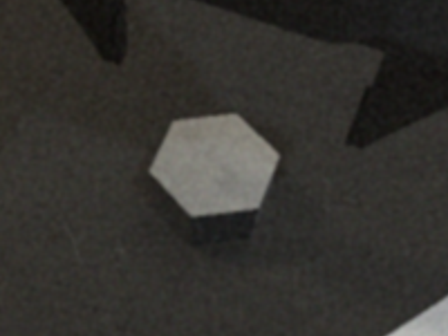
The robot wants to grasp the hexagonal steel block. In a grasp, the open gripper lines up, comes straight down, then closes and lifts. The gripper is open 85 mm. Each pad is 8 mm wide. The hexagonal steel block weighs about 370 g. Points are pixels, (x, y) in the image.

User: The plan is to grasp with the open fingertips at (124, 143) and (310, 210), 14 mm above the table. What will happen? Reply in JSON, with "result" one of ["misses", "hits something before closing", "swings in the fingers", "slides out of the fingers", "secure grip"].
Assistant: {"result": "secure grip"}
